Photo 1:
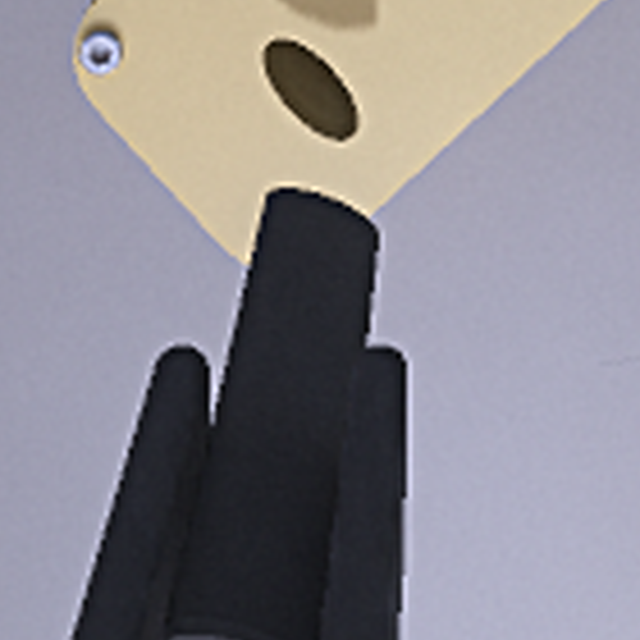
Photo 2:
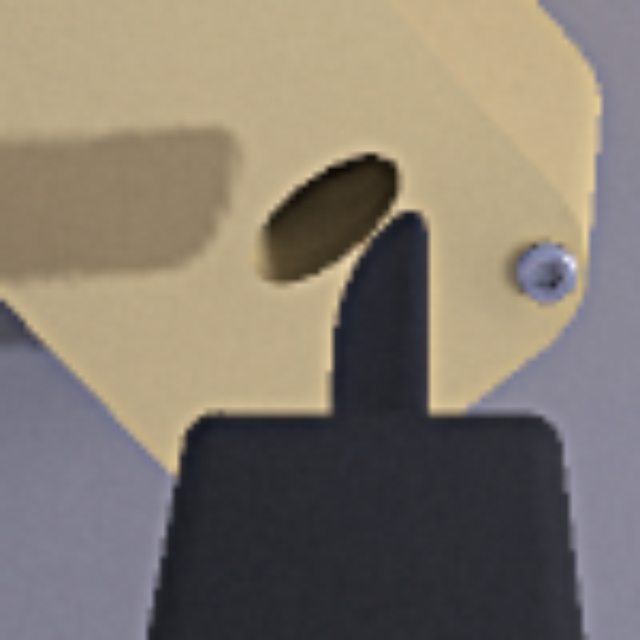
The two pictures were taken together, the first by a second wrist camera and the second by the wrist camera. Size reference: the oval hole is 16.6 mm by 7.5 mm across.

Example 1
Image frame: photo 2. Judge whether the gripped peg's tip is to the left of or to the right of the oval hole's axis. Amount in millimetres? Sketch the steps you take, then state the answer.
Tip at (381, 284), oval hole at (325, 220)
Gap along the axis ≈ 20.5 mm
Pushed straight in, it lands at (407, 196)
Its miss has a component of 70.1 px right
Scale that way ≈ 11.36 px/mm
Offset = 70.1 / 11.36 = 6.2 mm
Final answer: 6.2 mm right
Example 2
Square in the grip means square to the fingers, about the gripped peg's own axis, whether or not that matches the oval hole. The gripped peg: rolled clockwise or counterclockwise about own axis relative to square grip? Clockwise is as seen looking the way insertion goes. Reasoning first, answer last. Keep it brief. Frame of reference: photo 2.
Across its tip, its midline runs from (358, 275) to (403, 292)
Square in the fingers, that would run from (356, 284) to (405, 284)
So it's rolled about 22° clockwise
Final answer: clockwise
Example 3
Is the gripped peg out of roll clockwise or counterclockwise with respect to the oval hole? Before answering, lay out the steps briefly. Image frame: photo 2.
Across its tip, its midline runs from (358, 275) to (403, 292)
Matched to the oval hole, that would run from (364, 267) to (397, 300)
So it's rolled about 25° counterclockwise
Final answer: counterclockwise
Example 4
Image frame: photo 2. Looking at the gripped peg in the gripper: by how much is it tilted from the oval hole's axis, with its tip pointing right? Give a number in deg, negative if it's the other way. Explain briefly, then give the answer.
Tip at (381, 284)
10 mm back along its center line: (379, 340)
If it were straight, that would be at (366, 333)
The difference has a component of 14.3 px right
At about 13.16 px/mm, that's 14.3 / 13.16 = 1.1 mm
Its back end leans asin(1.1 / 10) = 6° that way, so its tip points left
Final answer: -6
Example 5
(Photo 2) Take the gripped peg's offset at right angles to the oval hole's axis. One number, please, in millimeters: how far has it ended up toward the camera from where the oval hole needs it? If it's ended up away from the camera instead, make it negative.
+4.6 mm
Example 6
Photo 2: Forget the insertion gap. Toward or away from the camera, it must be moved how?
Away from the camera
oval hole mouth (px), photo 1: (311, 89)
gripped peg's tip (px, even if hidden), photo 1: (323, 214)
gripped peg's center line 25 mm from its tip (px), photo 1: (300, 342)
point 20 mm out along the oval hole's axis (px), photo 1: (303, 151)
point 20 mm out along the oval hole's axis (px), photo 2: (291, 307)
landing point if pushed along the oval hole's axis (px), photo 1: (329, 145)
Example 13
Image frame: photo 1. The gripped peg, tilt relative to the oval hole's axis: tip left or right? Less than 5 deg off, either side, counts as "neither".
neither
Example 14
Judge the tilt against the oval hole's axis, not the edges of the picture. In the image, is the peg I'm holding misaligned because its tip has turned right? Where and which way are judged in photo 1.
Yes
